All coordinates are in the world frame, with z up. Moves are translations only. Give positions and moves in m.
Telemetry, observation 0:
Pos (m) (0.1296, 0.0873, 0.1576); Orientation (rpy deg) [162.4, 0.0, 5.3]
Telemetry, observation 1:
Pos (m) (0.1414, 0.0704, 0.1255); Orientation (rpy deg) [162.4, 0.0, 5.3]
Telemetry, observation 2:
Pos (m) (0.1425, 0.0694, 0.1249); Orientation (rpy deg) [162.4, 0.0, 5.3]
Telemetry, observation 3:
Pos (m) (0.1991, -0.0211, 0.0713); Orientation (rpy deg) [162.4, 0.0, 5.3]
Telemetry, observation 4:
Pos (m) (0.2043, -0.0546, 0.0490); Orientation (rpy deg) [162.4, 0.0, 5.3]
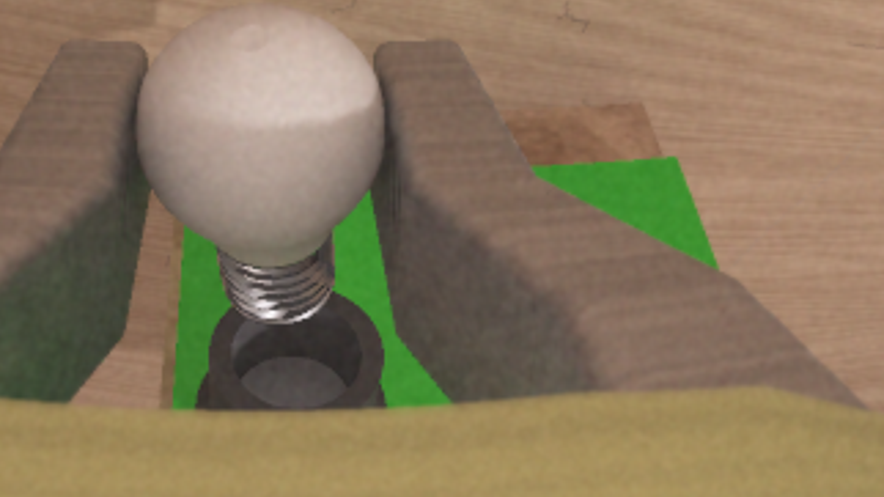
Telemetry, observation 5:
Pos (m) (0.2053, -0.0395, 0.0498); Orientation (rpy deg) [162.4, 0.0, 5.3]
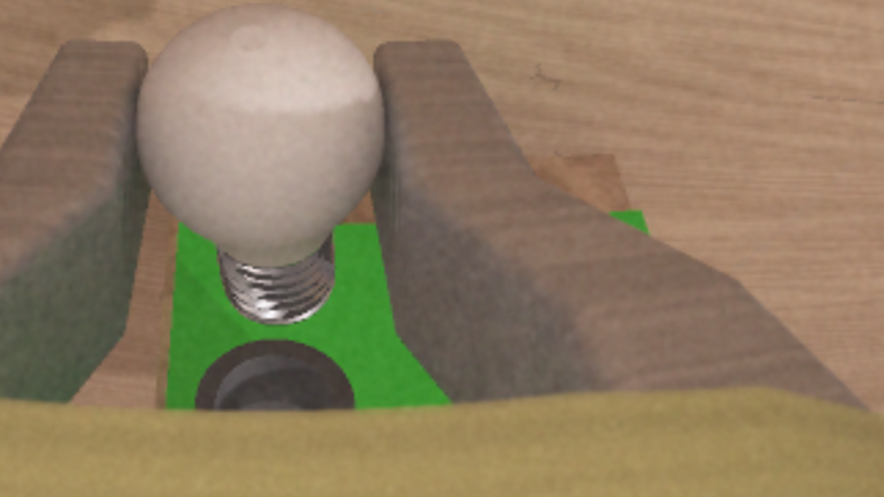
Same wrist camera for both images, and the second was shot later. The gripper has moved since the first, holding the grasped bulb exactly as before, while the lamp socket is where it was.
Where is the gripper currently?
(0.2053, -0.0395, 0.0498)
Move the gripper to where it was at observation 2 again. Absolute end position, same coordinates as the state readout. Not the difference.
(0.1425, 0.0694, 0.1249)
